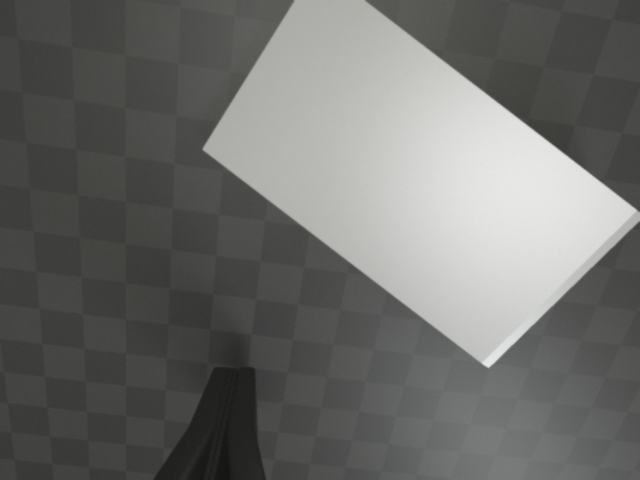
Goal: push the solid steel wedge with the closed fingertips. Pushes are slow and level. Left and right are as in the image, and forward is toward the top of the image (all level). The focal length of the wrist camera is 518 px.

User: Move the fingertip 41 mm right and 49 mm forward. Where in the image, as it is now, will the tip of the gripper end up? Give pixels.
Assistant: (408, 226)

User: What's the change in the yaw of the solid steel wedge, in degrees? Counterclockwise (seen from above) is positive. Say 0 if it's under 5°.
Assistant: 0

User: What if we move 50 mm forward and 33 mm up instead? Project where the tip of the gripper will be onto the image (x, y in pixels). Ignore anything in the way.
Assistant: (187, 299)

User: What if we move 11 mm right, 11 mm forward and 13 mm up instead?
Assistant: (271, 402)
